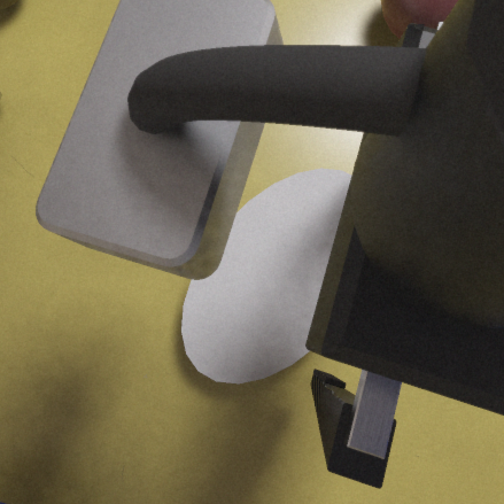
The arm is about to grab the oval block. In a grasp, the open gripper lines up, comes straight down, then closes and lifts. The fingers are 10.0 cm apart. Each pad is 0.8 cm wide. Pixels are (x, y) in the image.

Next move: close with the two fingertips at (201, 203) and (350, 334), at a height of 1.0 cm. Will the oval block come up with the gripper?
Yes.
